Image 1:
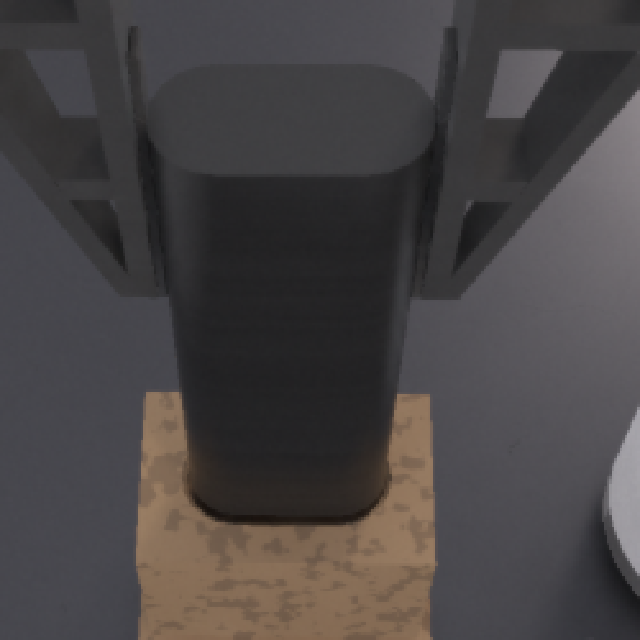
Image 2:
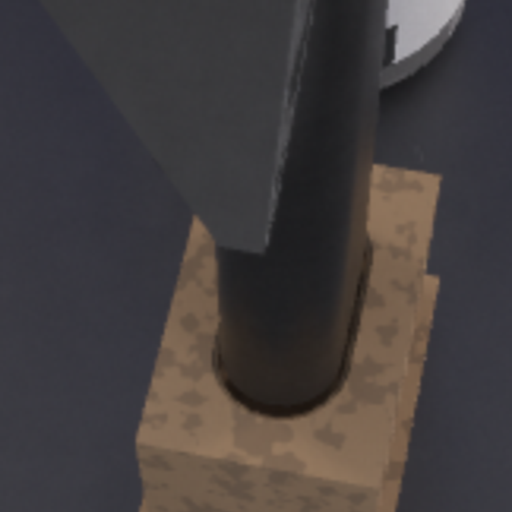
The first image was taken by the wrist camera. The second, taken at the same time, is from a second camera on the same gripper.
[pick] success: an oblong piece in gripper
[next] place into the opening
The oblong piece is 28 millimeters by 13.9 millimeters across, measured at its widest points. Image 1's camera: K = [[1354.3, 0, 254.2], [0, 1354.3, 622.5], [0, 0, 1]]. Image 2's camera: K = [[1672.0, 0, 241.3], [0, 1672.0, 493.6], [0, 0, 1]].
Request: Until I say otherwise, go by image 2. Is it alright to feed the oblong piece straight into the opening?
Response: Yes. It's lined up and straight, so slide it straight in.

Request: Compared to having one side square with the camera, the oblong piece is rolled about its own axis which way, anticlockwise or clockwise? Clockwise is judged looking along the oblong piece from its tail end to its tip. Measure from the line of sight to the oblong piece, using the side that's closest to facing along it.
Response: clockwise
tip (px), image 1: [287, 472]
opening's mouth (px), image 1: [286, 475]
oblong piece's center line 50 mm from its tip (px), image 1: [289, 245]
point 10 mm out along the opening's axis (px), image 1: [286, 439]
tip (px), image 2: [293, 298]
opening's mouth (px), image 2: [293, 304]
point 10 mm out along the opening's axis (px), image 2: [294, 260]
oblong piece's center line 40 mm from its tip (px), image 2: [299, 86]
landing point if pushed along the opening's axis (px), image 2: [293, 303]
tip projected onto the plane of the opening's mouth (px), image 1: [287, 476]
